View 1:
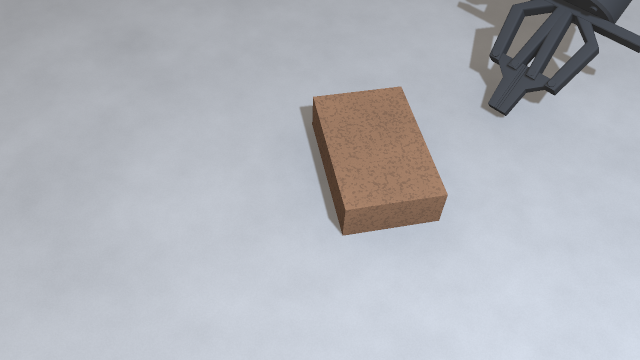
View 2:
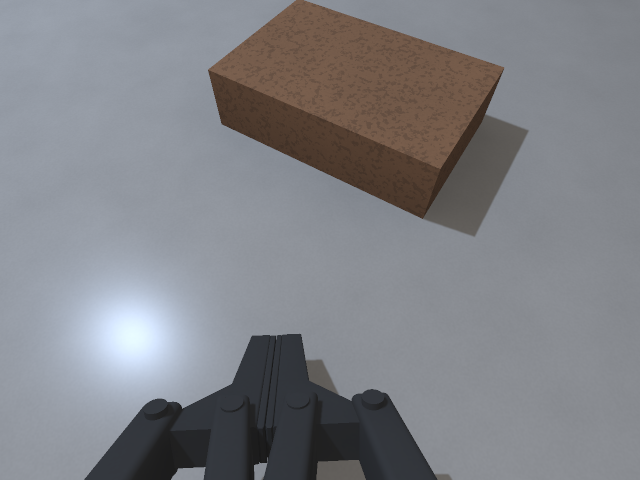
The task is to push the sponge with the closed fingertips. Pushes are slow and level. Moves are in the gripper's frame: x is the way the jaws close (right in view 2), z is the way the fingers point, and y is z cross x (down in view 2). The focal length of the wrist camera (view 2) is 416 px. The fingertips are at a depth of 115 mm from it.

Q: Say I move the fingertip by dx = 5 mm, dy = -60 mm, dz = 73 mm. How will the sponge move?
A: It slides, and turns clockwise by about 15° (seen from above).

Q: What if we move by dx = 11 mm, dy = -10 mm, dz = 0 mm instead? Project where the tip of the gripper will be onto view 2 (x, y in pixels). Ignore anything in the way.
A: (317, 316)
